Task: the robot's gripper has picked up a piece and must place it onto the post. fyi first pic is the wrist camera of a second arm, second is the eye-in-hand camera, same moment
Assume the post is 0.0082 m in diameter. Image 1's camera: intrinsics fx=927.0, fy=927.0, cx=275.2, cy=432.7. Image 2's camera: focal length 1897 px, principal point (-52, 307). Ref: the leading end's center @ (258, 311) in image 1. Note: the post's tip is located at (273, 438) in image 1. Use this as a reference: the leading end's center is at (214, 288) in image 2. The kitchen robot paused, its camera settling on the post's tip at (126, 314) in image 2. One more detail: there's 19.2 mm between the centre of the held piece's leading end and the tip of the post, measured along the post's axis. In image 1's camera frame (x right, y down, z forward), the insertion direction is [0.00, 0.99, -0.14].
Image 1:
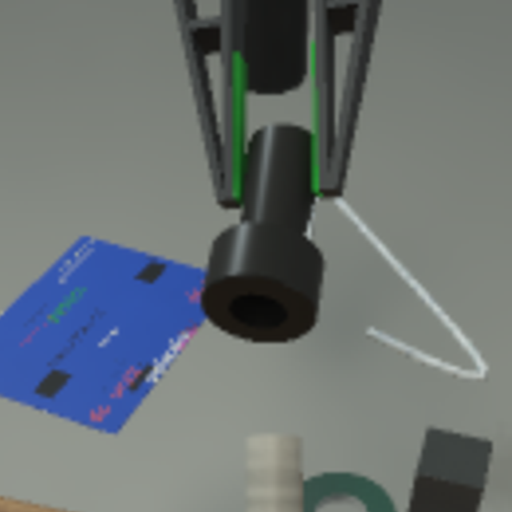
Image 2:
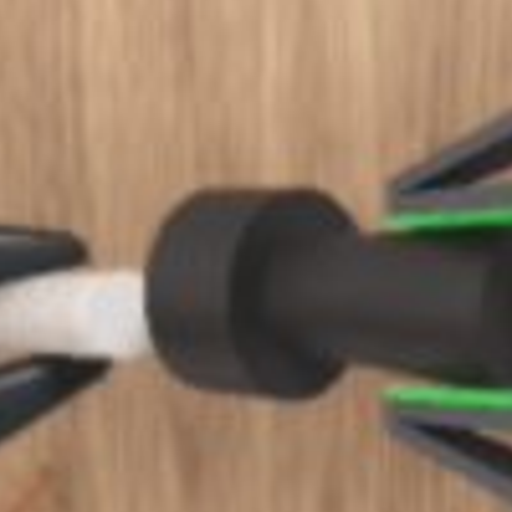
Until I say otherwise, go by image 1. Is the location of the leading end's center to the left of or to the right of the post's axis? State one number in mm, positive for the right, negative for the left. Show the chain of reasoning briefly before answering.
Leading end at (258, 311), post at (273, 438)
Gap along the axis ≈ 19.2 mm
Pushed straight on, it lands at (258, 438)
Its miss has a component of 15.5 px to the left
Scale that way ≈ 6.8 px/mm
Offset = 15.5 / 6.8 = 2.3 mm
Final answer: -2.3

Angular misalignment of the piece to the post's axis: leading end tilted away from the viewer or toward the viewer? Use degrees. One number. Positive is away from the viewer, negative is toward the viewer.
-19

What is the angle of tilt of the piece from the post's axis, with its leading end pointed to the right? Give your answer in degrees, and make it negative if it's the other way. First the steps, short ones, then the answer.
Leading end at (258, 311)
30 mm back along its center line: (285, 161)
If it were straight, that would be at (257, 123)
The difference has a component of 27.8 px to the right
At about 6.27 px/mm, that's 27.8 / 6.27 = 4.4 mm
Its rear end leans asin(4.4 / 30) = 8° that way, so its leading end points to the left
Final answer: -8

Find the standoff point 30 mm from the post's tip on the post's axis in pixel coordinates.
(273, 241)

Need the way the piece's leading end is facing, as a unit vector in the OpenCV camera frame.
[-0.14, 0.88, -0.45]

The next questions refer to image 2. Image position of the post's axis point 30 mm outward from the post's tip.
(276, 316)

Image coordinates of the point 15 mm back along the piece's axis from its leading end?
(352, 298)

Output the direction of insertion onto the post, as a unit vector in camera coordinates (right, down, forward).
[-0.31, 0.00, 0.95]

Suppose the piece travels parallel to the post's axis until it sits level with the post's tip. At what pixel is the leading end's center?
(124, 290)
